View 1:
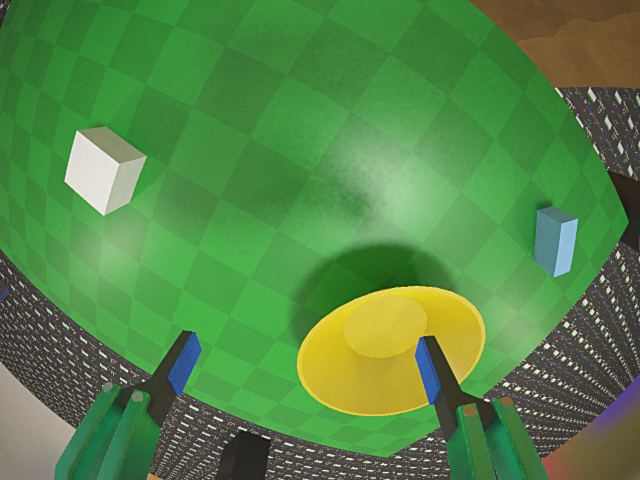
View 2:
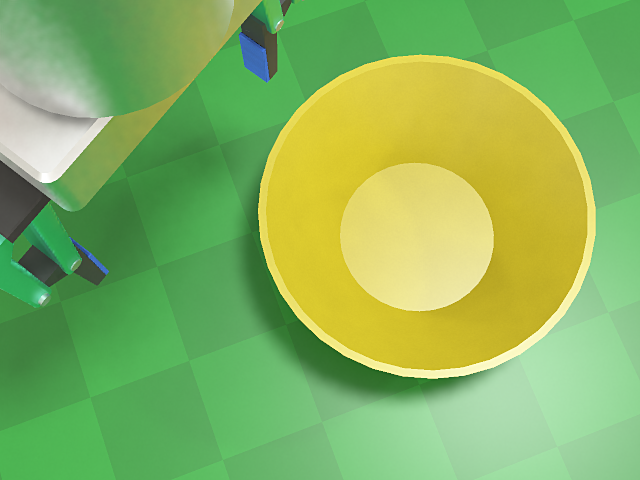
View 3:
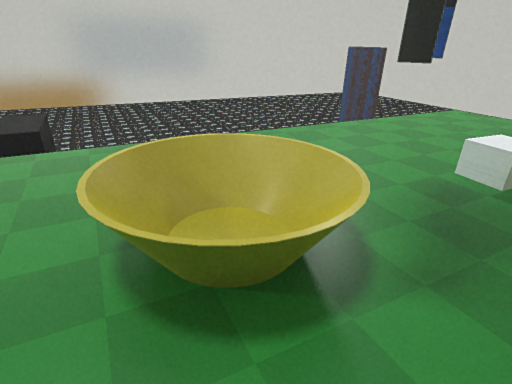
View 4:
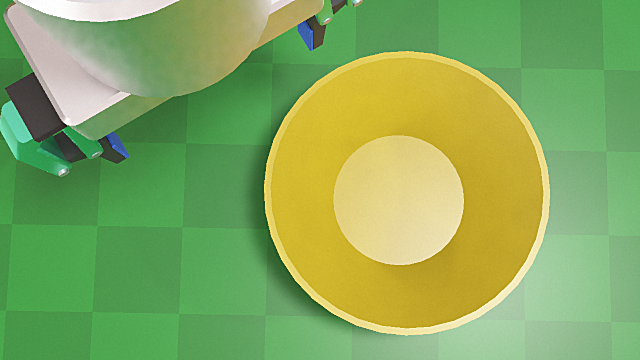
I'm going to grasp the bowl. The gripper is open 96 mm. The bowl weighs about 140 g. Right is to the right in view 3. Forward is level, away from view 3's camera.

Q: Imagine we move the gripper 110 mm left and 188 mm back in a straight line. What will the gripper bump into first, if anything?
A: Nothing
